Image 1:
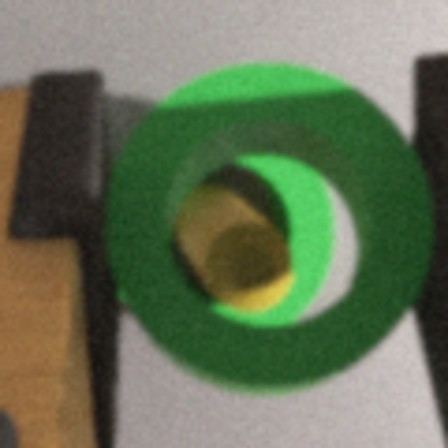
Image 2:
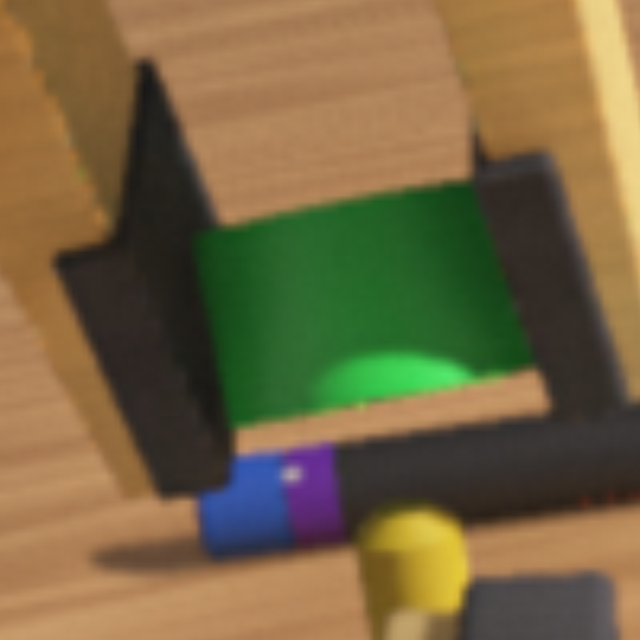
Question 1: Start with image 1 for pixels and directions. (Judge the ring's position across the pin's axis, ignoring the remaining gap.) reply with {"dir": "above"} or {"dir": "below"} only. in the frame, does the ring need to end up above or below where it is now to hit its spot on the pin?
{"dir": "below"}
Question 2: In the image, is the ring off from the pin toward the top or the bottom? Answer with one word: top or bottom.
top
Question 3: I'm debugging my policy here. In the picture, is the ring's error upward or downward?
Upward
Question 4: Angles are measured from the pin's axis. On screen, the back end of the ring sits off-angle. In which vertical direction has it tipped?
Up
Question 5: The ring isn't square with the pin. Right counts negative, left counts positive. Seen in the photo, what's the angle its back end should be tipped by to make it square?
-5.6°
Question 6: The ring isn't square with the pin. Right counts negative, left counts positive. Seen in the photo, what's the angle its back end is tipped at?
5.6°
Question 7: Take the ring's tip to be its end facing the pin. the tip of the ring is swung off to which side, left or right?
right
